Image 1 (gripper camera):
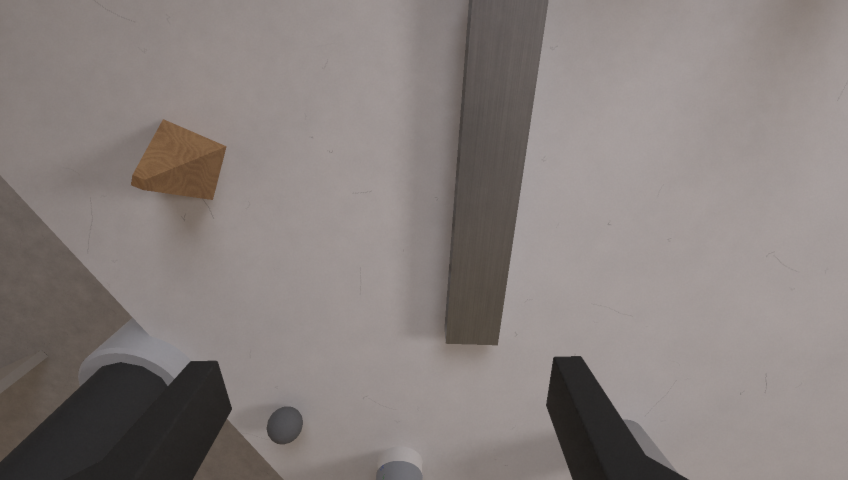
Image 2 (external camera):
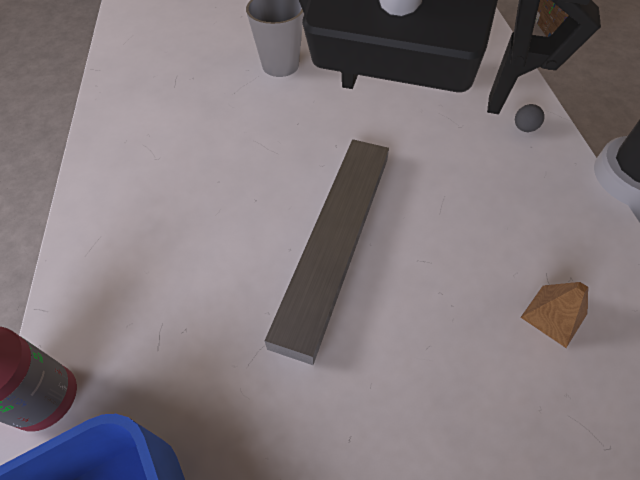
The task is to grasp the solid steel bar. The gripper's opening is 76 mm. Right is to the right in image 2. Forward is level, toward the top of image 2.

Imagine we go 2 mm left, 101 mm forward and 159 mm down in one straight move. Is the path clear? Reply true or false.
true
